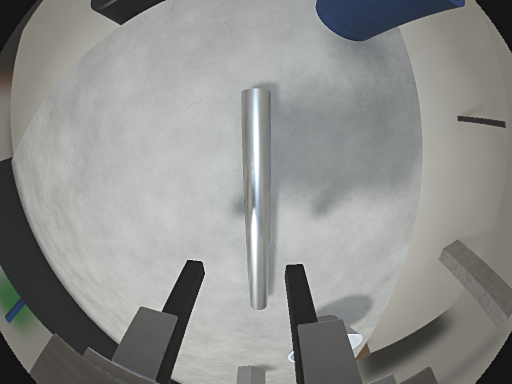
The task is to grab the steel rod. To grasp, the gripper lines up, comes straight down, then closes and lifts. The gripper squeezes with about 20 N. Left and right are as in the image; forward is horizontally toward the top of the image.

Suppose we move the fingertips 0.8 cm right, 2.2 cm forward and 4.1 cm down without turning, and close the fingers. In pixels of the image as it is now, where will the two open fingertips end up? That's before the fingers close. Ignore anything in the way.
(224, 212) and (291, 213)

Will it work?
Yes

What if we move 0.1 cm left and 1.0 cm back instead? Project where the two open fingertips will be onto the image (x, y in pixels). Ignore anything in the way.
(205, 277) and (282, 280)

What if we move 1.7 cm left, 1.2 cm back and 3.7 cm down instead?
(199, 247) and (259, 250)

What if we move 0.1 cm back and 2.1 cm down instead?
(212, 250) and (281, 252)

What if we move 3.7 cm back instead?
(212, 299) and (280, 302)

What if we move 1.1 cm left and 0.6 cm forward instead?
(188, 259) and (268, 264)

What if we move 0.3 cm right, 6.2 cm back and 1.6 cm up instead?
(217, 330) and (282, 333)

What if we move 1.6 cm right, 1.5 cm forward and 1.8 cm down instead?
(230, 236) and (306, 236)

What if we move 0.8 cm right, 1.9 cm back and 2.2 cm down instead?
(224, 266) and (290, 268)
